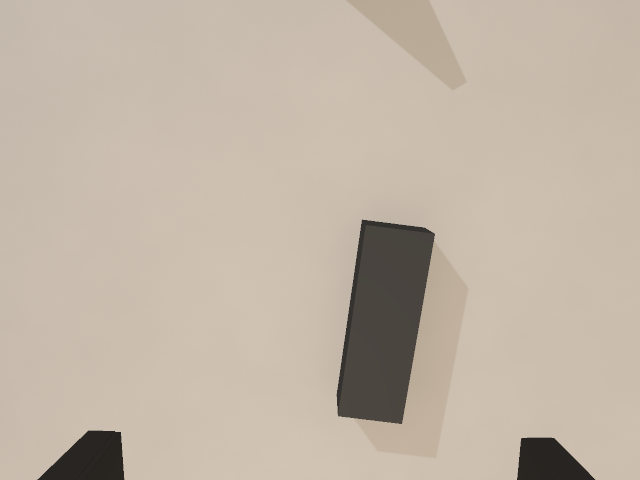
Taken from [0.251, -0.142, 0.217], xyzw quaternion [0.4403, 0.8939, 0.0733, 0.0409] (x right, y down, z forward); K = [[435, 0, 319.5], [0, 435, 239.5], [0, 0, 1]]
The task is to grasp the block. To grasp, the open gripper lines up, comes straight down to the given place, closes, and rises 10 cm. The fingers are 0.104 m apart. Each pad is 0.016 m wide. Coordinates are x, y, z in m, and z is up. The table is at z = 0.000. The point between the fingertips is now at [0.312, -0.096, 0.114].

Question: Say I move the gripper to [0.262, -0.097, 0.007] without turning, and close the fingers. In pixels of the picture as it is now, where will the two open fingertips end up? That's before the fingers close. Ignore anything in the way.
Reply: [277, 239] and [489, 242]

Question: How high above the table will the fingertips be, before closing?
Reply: 0.007 m

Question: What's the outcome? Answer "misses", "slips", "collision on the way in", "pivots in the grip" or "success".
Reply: success
